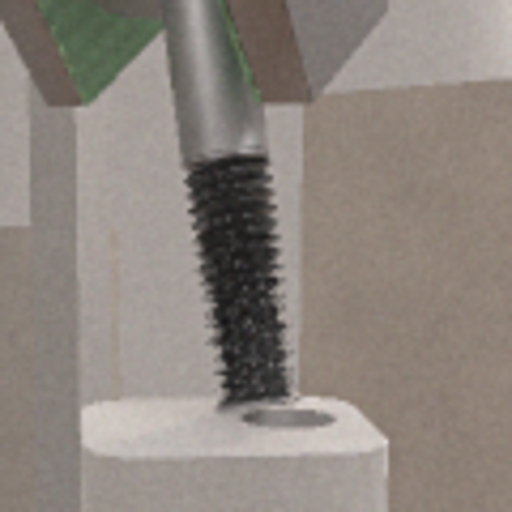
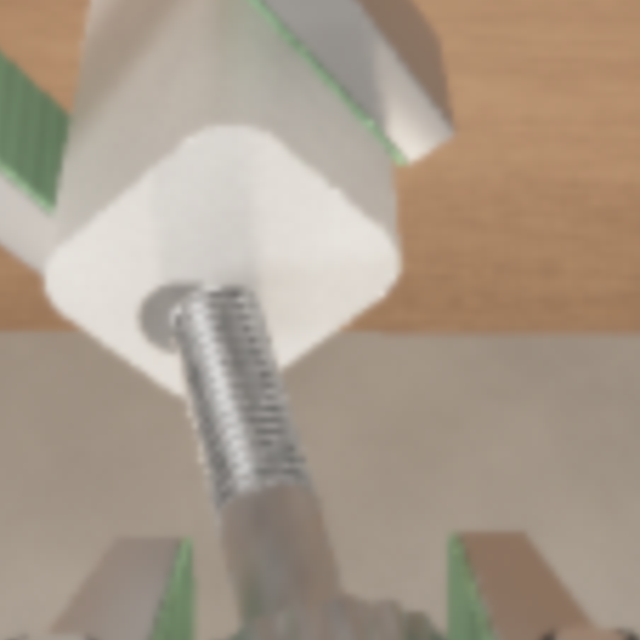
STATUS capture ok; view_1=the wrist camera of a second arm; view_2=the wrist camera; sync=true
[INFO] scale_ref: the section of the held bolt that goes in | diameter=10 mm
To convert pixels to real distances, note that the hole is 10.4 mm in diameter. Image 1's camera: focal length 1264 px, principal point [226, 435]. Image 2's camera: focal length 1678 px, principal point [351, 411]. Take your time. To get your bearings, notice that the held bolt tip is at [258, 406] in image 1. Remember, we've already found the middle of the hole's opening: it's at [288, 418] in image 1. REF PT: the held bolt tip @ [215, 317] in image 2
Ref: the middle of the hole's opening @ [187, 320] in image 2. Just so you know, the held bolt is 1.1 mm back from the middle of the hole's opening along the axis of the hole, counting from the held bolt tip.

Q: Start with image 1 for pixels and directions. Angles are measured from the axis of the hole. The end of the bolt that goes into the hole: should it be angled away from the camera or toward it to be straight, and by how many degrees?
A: Away from the camera, 10°
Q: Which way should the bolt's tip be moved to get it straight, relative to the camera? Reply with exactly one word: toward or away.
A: away
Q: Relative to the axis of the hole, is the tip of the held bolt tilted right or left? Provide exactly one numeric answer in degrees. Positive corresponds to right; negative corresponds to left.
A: +8
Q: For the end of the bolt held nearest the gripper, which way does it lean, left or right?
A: left
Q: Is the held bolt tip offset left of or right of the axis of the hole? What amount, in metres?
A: left, 0.0033 m
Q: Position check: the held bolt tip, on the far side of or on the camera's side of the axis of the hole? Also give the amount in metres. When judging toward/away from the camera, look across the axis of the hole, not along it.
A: far side, 0.0006 m
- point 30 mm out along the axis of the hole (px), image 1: [294, 136]
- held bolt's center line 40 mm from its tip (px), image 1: [210, 39]
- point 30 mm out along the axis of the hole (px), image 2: [171, 538]
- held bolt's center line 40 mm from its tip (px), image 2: [298, 630]
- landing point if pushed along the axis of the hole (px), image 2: [216, 310]
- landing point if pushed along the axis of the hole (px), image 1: [258, 416]
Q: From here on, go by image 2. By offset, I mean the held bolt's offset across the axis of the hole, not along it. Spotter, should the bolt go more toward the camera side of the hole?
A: No
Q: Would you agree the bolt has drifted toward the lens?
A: Yes
